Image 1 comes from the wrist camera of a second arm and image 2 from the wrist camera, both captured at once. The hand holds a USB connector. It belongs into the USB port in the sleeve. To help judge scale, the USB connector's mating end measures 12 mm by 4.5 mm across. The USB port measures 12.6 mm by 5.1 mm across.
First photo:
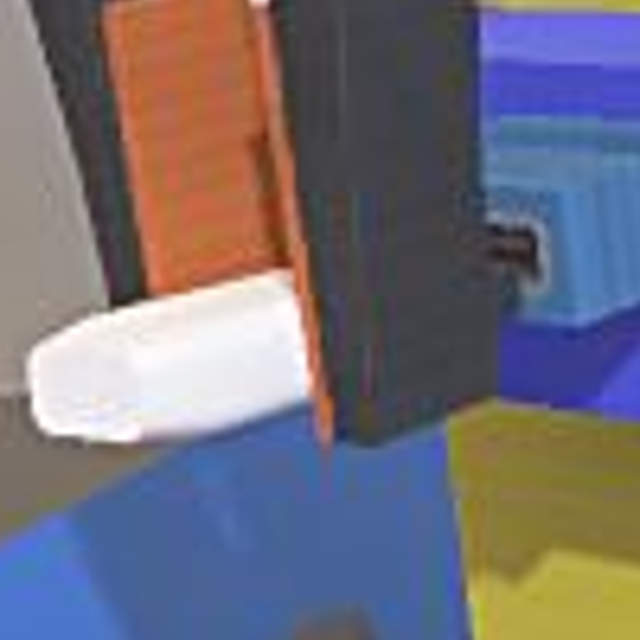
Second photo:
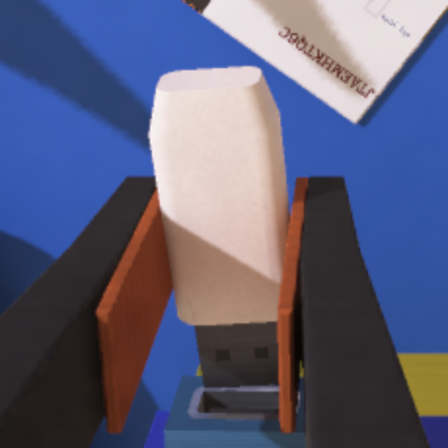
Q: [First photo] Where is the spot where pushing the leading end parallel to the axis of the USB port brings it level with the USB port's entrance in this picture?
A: (489, 278)
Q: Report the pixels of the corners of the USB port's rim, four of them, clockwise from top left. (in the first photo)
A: (434, 219), (535, 228), (542, 284), (441, 273)
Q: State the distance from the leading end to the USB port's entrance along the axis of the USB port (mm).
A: 2 mm
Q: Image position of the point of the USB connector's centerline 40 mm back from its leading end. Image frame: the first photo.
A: (135, 379)
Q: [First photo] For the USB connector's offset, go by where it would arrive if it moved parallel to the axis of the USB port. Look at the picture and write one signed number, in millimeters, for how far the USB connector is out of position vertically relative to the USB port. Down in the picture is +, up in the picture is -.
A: +2 mm
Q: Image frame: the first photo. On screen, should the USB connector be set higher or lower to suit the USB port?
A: higher
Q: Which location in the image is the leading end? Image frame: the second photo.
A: (248, 377)
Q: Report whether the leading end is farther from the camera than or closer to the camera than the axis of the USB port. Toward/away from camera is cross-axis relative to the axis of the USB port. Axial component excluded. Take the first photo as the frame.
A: Farther
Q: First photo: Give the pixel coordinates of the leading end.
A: (471, 285)
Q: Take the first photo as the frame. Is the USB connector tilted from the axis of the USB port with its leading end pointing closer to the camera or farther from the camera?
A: Farther
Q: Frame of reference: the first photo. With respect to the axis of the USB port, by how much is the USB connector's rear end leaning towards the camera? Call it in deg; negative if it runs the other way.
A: 5
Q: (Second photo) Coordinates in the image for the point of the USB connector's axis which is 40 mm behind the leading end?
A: (214, 117)
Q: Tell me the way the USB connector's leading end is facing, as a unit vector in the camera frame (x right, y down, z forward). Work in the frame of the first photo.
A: [0.59, -0.16, 0.79]
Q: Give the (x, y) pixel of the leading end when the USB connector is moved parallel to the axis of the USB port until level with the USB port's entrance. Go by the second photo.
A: (248, 391)
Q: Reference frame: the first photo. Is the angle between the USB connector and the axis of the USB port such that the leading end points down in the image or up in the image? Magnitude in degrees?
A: Down, 4 deg
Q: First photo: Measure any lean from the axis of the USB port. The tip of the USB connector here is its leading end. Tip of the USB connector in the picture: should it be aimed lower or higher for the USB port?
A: higher
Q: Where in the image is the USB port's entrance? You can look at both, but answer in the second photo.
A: (244, 402)
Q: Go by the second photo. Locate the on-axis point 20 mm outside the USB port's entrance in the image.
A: (240, 272)
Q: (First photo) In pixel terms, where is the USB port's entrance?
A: (487, 251)
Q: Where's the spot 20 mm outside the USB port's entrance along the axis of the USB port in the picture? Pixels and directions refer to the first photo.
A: (323, 311)
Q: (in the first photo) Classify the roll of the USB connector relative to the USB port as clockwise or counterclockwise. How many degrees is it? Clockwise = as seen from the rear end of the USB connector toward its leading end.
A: Counterclockwise, 1 deg
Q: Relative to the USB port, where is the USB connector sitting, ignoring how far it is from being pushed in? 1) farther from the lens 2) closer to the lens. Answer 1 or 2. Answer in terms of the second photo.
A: 1
